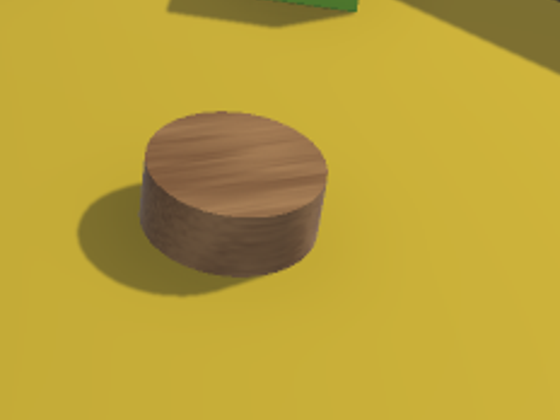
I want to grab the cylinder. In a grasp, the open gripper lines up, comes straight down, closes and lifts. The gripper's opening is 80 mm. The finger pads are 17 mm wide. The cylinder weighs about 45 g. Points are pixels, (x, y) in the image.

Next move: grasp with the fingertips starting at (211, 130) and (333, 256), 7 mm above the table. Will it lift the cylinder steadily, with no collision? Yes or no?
Yes
